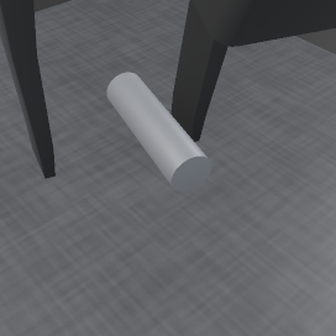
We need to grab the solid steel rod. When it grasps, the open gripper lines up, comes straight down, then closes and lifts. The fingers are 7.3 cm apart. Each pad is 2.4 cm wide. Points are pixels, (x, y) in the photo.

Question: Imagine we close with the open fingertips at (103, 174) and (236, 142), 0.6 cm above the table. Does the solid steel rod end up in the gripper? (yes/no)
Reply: yes
